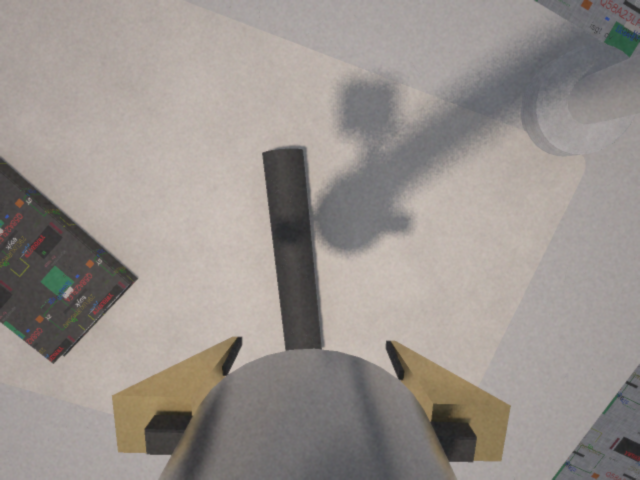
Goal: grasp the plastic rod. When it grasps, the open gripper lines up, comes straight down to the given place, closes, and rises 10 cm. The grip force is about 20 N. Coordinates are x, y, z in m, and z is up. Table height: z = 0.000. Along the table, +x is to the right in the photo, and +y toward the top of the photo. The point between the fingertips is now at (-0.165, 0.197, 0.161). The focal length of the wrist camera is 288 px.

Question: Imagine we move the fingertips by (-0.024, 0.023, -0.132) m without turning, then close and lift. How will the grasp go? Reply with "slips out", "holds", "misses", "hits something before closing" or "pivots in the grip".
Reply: slips out

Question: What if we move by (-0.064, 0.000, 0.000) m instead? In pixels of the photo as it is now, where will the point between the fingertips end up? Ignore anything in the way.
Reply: (176, 342)

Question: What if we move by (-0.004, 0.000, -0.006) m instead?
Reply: (306, 335)

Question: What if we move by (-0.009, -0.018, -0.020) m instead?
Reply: (299, 352)

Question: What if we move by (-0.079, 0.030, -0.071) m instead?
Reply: (201, 247)
